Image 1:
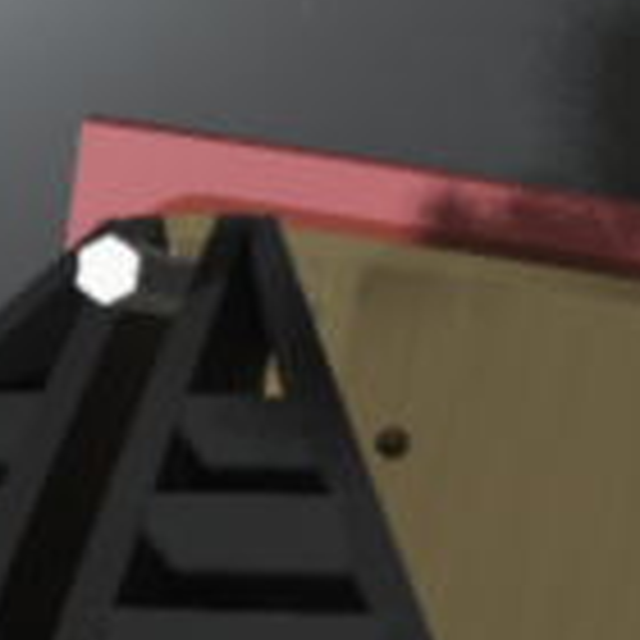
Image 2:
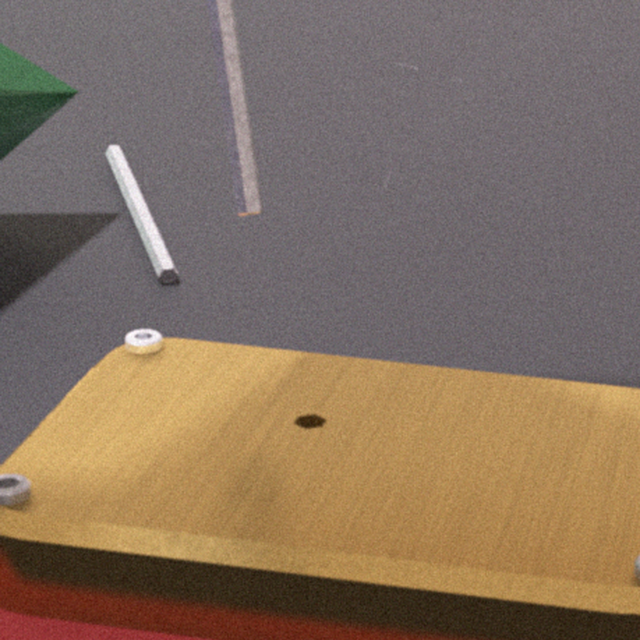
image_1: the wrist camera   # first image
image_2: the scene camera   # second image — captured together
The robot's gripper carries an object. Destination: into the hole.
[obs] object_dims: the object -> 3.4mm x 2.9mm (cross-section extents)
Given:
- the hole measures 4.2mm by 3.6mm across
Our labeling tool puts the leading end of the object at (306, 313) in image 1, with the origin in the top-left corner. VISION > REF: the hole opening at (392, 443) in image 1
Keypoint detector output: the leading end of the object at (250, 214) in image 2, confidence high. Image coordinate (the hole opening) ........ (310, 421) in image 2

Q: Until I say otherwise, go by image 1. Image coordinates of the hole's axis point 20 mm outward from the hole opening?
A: (410, 522)
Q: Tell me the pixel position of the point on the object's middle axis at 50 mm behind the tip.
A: (185, 286)
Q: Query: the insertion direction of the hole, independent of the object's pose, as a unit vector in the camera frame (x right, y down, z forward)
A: [-0.21, -0.32, 0.92]
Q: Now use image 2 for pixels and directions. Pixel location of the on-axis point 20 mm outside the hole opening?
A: (307, 265)
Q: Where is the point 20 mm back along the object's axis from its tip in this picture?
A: (227, 52)
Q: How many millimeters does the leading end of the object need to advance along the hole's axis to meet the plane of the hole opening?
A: 18 mm
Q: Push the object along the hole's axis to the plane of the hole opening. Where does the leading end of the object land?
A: (254, 349)
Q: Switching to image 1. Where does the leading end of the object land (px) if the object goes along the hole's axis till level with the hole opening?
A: (302, 260)
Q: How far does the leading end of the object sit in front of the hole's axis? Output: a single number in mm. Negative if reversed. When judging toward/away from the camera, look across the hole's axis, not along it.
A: +22
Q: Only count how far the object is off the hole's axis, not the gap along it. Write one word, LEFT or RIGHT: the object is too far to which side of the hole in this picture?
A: LEFT
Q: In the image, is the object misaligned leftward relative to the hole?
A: Yes
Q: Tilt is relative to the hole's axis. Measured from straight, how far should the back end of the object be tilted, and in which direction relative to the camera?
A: 20°, away from the camera
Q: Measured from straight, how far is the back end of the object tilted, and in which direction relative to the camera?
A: 20°, toward the camera
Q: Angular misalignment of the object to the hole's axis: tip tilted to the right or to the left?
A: right
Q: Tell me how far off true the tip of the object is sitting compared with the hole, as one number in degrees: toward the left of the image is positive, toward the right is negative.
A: -6°
